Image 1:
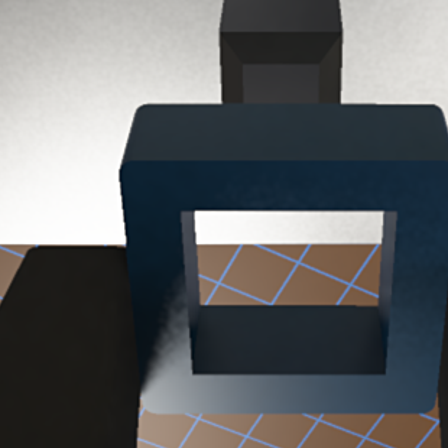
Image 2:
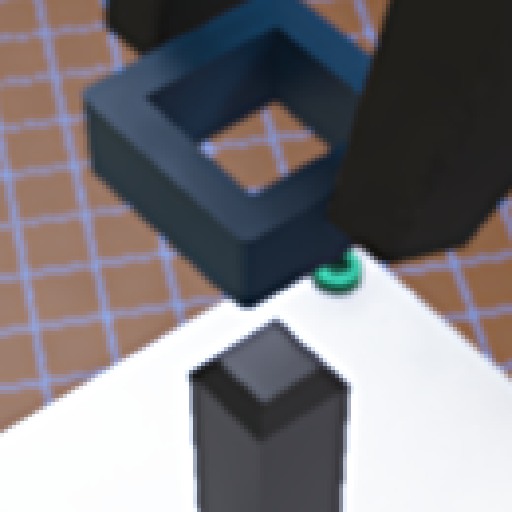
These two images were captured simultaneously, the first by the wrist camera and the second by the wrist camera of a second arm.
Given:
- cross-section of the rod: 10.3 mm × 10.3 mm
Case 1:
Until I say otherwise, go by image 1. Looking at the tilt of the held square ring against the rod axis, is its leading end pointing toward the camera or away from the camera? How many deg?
0 degrees
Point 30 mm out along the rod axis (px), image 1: (277, 322)
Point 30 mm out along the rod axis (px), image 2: (268, 83)
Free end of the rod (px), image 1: (281, 98)
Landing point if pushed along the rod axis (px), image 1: (289, 100)
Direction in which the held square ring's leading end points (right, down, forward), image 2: [-0.03, 0.53, 0.85]
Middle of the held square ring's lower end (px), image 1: (289, 231)
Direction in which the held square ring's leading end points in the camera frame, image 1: [0.00, -0.55, 0.83]
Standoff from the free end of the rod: 20 mm
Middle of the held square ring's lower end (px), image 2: (264, 183)
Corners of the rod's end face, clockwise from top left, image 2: (217, 358), (273, 323), (320, 366), (263, 402)
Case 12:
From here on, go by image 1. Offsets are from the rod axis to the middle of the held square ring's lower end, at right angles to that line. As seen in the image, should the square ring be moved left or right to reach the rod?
Left
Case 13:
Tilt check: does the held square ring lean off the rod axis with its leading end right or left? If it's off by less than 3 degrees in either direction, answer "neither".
neither
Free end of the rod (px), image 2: (268, 362)
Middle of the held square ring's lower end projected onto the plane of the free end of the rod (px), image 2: (264, 356)
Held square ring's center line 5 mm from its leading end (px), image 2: (264, 132)
